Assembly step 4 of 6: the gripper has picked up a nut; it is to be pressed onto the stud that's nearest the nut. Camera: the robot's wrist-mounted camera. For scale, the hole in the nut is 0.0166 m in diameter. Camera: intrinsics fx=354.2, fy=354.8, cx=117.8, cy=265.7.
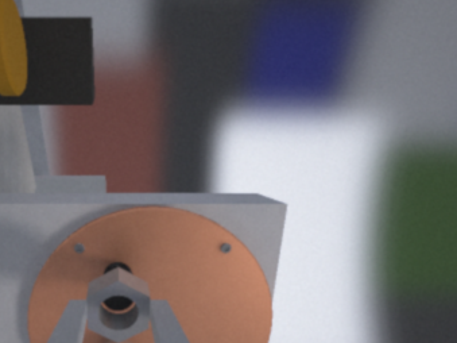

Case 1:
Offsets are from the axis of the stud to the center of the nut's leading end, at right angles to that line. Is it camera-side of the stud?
Yes.
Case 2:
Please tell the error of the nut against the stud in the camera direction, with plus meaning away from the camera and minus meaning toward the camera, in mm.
-1.5 mm
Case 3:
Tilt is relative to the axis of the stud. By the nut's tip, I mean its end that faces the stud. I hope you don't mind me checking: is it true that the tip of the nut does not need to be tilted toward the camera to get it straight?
Yes
